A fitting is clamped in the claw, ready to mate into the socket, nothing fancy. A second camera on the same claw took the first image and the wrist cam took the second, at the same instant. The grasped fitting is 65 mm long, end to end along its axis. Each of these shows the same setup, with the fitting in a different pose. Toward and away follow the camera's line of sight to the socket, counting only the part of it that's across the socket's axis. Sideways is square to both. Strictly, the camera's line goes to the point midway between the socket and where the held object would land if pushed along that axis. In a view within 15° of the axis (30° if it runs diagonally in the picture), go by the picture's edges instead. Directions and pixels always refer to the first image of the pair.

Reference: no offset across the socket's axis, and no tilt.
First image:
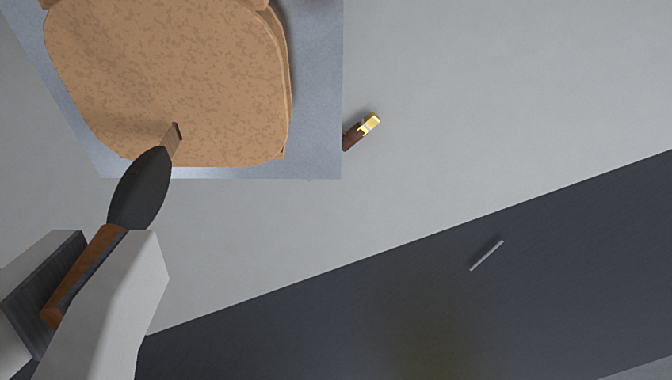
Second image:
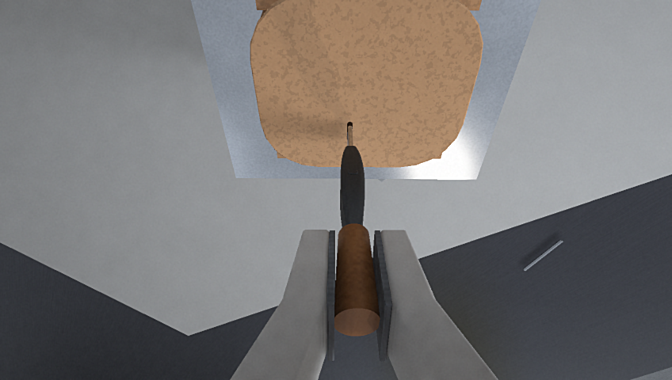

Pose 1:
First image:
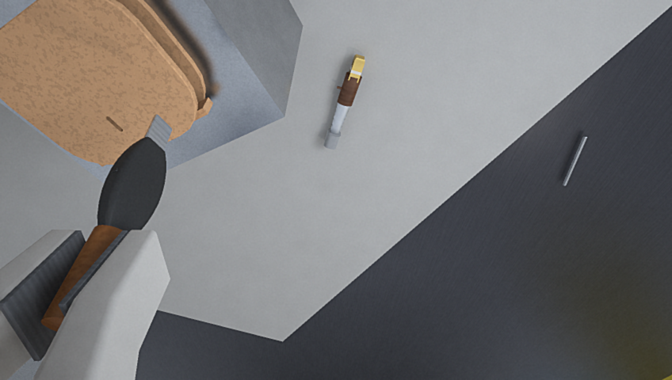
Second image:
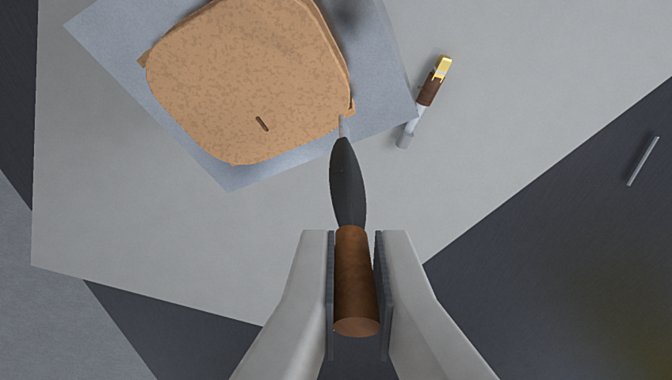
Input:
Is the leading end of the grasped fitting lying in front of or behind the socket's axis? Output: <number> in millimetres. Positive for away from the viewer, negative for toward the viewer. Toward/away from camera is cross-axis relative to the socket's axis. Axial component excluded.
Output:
-32
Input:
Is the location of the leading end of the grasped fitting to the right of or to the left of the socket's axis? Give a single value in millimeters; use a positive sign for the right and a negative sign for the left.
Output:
12
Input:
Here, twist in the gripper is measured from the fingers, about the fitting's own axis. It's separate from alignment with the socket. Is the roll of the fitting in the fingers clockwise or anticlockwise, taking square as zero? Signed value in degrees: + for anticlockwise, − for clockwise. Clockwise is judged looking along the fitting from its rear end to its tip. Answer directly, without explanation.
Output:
22
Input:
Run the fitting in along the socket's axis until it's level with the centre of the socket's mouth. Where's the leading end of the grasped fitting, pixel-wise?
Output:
[184, 90]
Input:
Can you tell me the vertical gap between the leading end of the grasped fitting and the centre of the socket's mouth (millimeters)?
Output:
21 mm

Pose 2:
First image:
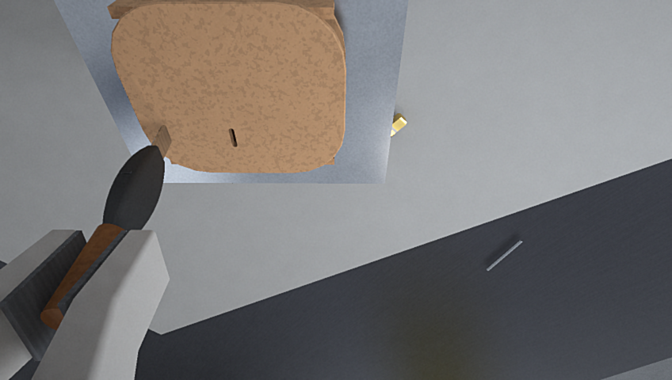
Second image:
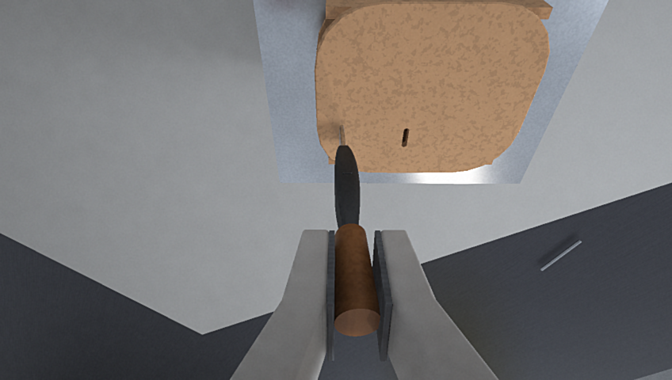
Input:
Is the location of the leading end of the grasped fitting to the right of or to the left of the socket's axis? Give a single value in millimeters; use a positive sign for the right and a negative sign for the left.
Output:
-19
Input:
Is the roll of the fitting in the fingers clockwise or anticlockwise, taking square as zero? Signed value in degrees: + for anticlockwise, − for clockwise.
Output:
0
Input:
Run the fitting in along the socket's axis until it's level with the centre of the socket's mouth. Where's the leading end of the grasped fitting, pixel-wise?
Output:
[167, 132]
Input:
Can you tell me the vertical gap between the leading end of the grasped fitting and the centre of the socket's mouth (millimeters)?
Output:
1 mm
